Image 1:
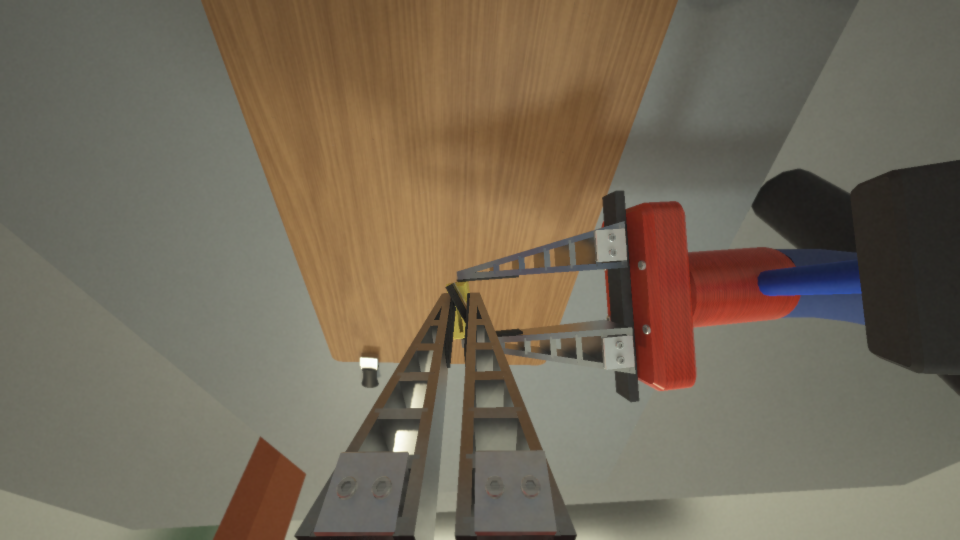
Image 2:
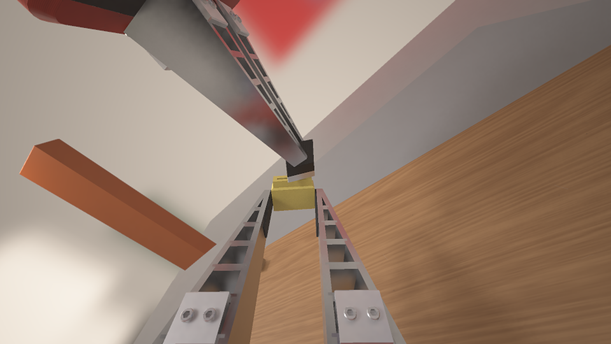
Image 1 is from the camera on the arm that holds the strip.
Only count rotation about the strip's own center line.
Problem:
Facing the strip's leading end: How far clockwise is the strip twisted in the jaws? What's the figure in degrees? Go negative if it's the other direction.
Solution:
28

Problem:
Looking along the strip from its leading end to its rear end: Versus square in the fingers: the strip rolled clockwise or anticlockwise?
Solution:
Clockwise

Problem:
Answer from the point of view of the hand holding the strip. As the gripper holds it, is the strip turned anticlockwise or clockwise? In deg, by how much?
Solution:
28° anticlockwise

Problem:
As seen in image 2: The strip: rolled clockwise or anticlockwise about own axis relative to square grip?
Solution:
Anticlockwise
